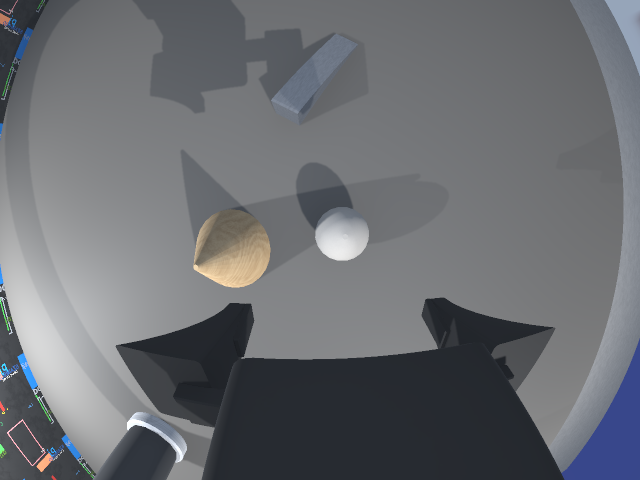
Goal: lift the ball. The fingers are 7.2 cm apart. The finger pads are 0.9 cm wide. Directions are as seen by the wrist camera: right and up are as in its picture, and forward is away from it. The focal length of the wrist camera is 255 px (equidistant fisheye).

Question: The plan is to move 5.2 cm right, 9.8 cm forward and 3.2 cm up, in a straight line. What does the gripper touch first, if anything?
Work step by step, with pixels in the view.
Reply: Path of the gripper's tip: (340, 312) to (395, 236)
Height above the table: 10.5 cm to 0.4 cm
After 8.2 cm, a finger hits the ball at (333, 245).
Answer: The ball
